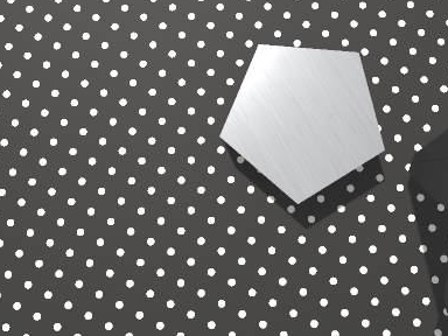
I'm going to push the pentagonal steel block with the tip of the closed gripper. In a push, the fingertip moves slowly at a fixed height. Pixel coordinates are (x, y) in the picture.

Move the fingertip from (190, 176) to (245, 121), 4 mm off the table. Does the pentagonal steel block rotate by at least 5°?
Yes.
